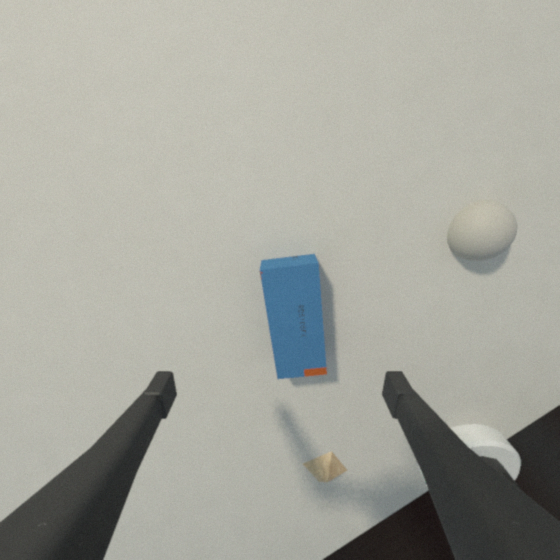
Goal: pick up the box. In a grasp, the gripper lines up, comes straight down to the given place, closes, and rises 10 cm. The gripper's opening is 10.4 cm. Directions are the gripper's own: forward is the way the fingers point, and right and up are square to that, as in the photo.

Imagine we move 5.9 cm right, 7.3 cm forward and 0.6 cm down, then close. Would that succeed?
No

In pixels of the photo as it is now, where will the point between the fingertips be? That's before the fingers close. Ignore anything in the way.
(357, 318)
